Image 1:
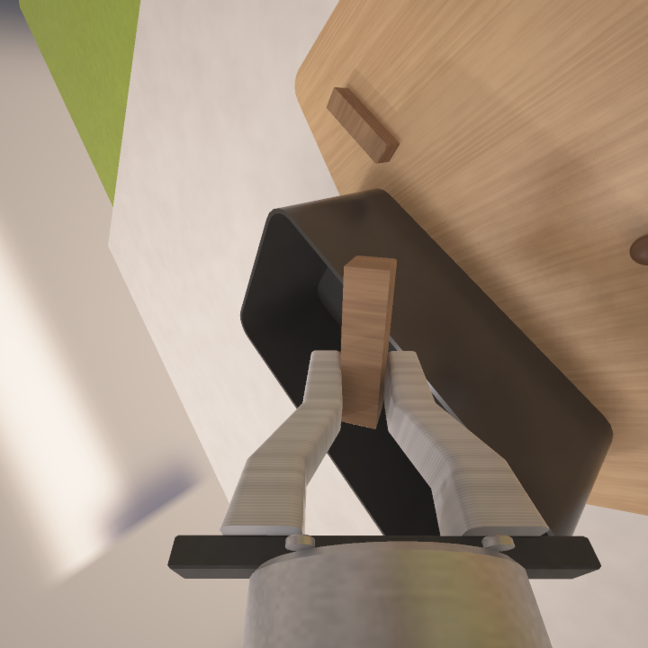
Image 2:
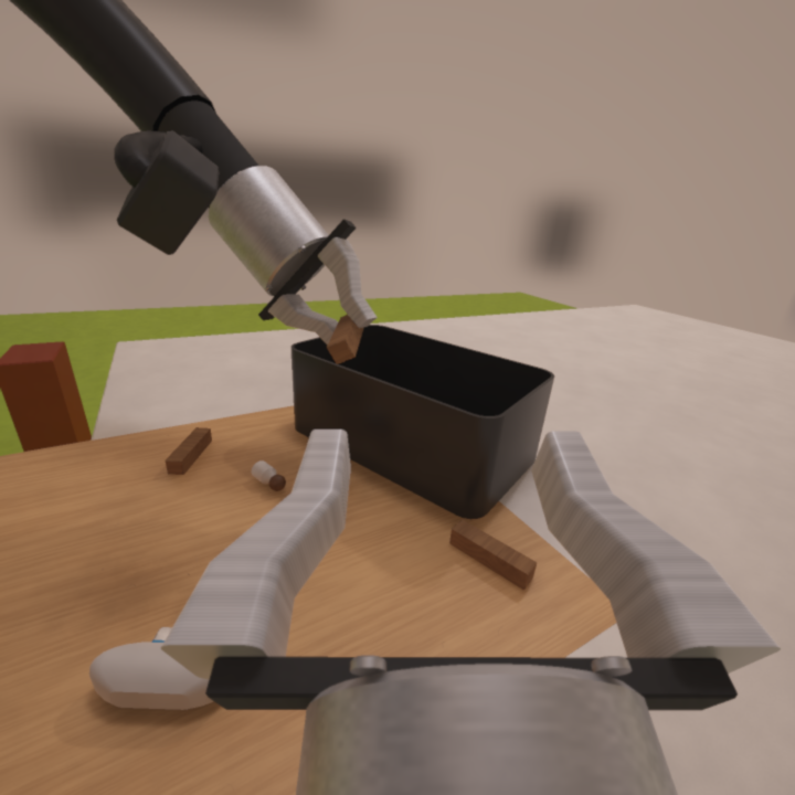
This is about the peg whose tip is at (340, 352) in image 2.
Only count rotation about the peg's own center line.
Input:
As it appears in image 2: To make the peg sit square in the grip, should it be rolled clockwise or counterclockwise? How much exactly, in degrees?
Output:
19° counterclockwise
